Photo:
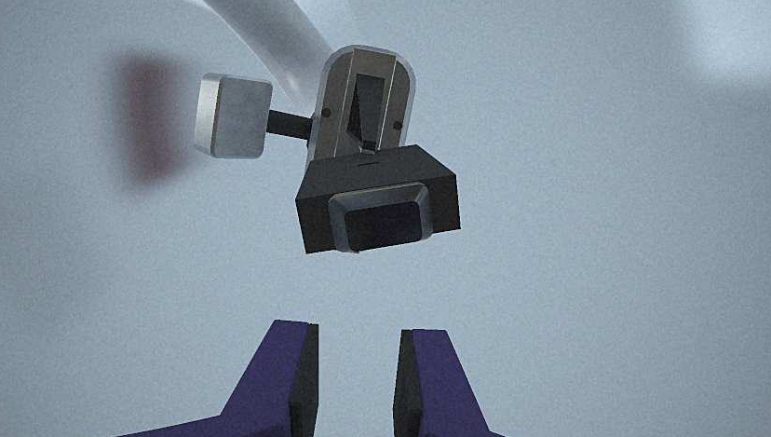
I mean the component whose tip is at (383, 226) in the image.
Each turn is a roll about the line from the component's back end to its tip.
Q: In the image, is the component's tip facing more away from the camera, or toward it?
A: Toward

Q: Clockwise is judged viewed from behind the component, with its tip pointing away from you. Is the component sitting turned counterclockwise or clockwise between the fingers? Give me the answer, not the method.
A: Clockwise

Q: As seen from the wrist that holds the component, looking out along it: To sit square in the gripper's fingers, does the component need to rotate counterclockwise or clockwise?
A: Counterclockwise
